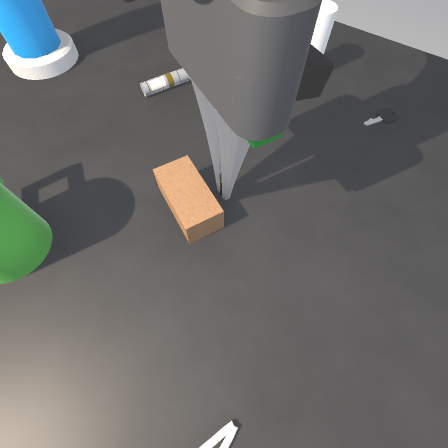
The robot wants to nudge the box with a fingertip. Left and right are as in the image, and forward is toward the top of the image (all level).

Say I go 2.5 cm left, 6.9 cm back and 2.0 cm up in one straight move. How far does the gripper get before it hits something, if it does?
About 1.8 cm
